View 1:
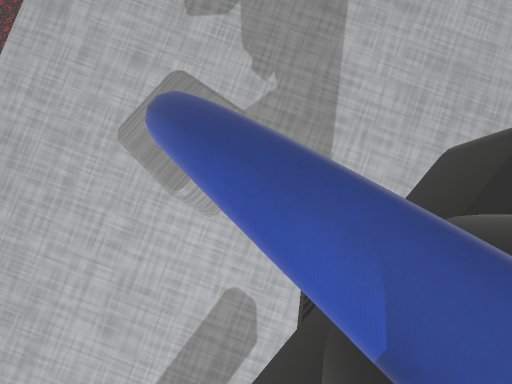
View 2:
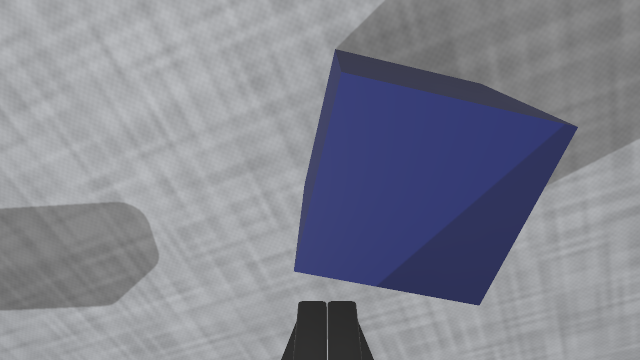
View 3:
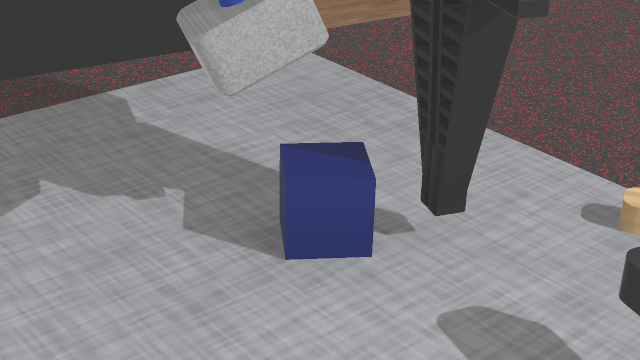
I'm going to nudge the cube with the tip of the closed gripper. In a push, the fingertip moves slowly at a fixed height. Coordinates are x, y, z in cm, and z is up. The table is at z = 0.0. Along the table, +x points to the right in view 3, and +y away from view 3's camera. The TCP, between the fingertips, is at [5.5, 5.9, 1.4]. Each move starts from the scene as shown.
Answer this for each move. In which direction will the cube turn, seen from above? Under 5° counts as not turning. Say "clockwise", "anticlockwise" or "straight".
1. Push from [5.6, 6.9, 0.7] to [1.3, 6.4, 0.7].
anticlockwise
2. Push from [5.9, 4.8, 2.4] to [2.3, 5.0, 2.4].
clockwise
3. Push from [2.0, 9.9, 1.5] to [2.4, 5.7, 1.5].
clockwise
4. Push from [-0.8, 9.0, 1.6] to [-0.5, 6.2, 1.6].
anticlockwise
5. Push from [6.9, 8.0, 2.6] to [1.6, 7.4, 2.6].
anticlockwise
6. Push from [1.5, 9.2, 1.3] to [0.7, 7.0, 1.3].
anticlockwise
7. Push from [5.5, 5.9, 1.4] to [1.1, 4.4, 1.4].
clockwise
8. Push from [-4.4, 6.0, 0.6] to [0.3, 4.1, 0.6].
anticlockwise
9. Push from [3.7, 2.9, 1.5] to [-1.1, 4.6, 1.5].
clockwise
